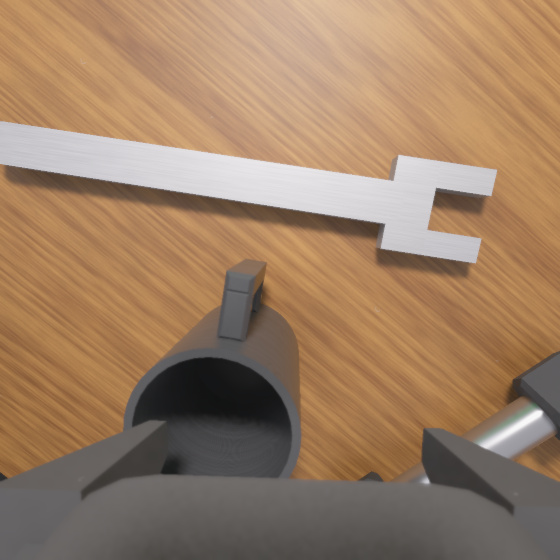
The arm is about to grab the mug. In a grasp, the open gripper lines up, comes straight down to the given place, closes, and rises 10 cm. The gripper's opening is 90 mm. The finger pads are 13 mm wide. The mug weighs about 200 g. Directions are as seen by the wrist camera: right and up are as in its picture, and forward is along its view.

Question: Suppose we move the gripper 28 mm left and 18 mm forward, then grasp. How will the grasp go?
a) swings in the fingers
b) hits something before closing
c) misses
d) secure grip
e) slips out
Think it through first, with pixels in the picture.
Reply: Open fingertips: (111, 417) and (334, 423)
Their height above the table: 88 mm
Way in: clear.
The fingers overlap it by 6 mm from their tips.
Width at the pads: 69 mm
Once gripped, the pads press on it head-on.
Weight: about 200 g
Center of mass: (235, 368), 4 mm horizontally from the middle of where it's gripped
The pads can hold that.
Answer: d

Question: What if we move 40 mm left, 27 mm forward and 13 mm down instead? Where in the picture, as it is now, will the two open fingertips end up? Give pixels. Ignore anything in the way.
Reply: (92, 441) and (302, 447)

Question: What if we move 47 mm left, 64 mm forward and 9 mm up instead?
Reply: (114, 368) and (284, 372)

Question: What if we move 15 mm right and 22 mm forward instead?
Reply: (218, 414) and (437, 420)
